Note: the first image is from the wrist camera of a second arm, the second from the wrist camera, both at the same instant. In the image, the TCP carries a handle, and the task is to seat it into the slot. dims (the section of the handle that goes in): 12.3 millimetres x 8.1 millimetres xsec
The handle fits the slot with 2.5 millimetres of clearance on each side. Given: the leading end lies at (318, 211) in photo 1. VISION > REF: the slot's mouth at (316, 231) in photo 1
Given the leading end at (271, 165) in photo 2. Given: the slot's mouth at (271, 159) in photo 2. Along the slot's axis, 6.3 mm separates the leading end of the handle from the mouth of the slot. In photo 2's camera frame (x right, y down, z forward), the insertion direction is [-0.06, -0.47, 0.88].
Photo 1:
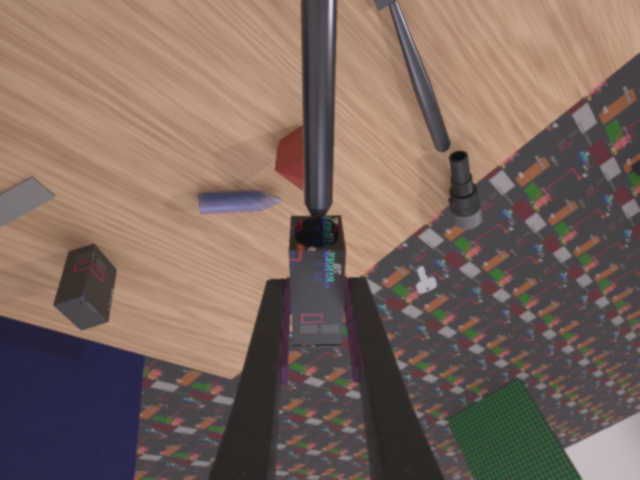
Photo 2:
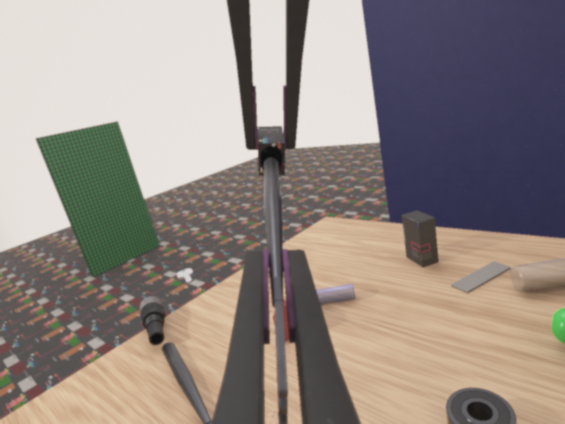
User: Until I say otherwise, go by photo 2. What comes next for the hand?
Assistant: It's lined up and straight, so push it straight in.

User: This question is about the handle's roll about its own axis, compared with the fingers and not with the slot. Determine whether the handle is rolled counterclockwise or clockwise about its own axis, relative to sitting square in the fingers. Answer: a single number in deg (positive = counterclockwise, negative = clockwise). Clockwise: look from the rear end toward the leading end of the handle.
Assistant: 0
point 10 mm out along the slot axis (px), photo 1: (316, 201)
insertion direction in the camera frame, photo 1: [-0.01, 0.84, 0.54]
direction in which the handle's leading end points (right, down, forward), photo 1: [-0.01, 0.84, 0.54]
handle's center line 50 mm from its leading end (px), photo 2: (272, 203)
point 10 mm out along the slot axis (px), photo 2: (271, 165)
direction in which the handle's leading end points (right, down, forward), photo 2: [-0.05, -0.47, 0.88]
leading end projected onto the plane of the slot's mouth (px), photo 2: (270, 161)
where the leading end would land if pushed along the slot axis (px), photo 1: (318, 229)
